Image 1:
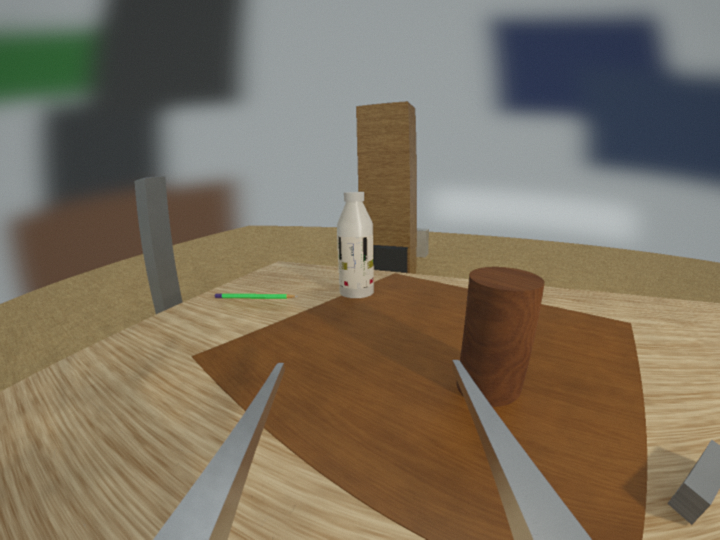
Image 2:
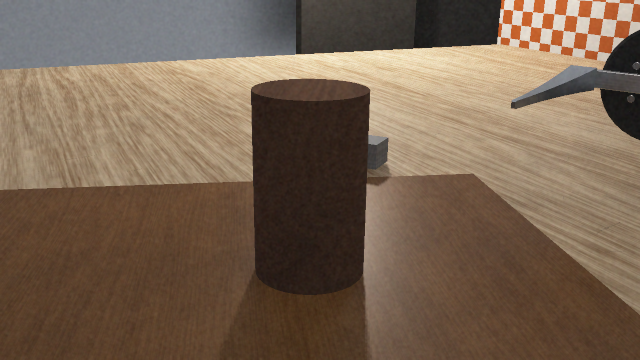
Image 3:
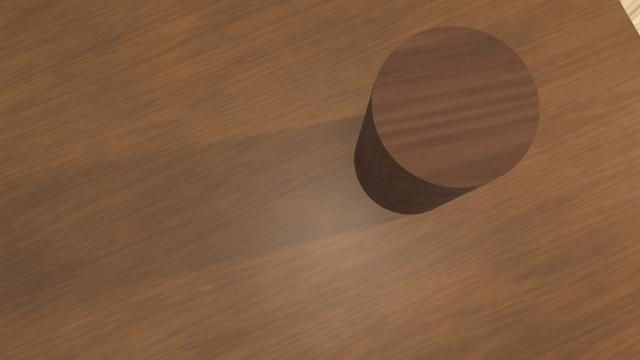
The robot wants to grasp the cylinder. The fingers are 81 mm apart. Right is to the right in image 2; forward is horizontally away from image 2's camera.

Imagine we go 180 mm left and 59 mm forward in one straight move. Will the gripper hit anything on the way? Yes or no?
Yes
